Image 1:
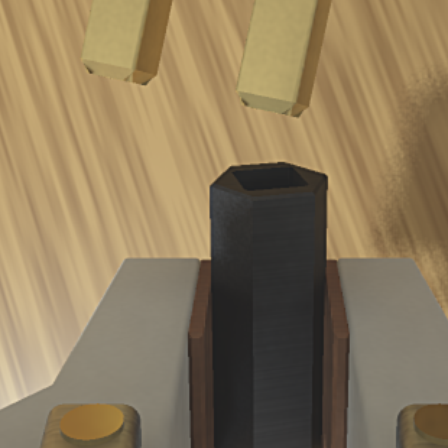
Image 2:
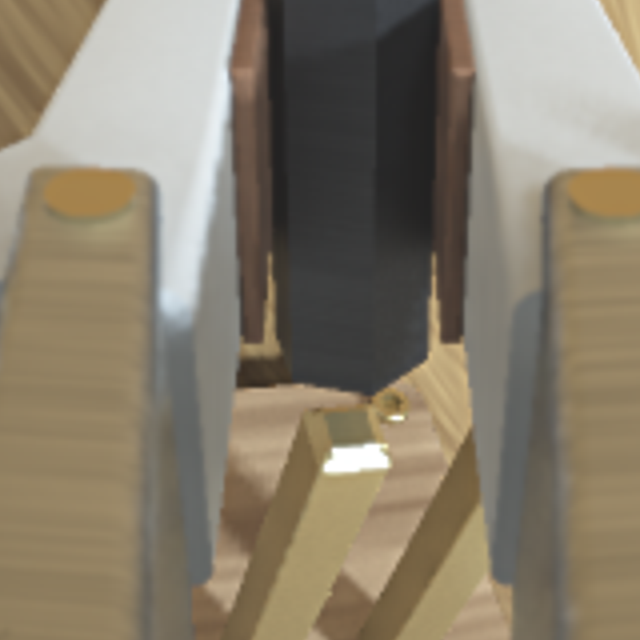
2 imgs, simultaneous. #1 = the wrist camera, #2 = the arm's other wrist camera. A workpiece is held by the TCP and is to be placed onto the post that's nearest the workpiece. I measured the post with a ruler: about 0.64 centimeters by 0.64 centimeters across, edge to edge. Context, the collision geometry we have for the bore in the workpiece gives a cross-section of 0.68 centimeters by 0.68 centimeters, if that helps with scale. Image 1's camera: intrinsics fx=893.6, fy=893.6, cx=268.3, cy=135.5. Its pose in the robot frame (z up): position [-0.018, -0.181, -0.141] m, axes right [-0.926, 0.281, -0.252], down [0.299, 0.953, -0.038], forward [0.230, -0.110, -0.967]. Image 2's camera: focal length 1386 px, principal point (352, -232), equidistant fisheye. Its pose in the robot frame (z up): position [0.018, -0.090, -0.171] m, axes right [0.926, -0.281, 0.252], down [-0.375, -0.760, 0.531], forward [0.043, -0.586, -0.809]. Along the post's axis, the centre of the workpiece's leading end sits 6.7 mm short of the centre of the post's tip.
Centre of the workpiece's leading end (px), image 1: (269, 178)
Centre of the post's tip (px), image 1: (270, 111)
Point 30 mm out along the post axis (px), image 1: (207, 403)
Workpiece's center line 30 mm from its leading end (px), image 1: (269, 430)
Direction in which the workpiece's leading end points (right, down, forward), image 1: [0.00, -0.96, -0.27]
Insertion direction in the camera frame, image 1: [0.21, -0.98, -0.02]
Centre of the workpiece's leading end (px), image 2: (350, 350)
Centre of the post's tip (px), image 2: (350, 429)
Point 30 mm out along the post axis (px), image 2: (442, 197)
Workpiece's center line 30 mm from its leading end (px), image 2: (350, 20)
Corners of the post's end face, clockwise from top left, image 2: (312, 407), (371, 401), (388, 451), (327, 459)
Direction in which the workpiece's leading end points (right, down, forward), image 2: [0.00, 0.96, 0.27]
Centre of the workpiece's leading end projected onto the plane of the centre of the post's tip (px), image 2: (334, 394)
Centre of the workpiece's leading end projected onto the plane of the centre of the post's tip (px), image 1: (283, 114)
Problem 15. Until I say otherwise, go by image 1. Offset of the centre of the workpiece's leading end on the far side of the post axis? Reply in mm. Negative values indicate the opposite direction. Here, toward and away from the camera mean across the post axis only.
3.4
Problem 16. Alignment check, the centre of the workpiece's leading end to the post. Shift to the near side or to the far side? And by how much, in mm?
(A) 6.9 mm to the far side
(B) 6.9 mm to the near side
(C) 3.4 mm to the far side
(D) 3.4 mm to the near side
D
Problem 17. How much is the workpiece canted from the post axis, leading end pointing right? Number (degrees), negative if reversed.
-12
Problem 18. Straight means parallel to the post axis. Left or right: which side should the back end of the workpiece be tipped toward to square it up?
Left
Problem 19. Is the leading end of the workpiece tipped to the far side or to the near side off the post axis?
Near side
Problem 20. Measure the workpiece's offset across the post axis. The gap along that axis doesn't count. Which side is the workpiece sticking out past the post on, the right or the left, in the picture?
right
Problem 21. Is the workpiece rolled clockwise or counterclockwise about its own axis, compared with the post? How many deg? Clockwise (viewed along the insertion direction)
Clockwise, 31°
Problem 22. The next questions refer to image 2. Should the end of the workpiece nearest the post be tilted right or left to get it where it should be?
left
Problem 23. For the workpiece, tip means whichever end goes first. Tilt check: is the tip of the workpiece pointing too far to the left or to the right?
right
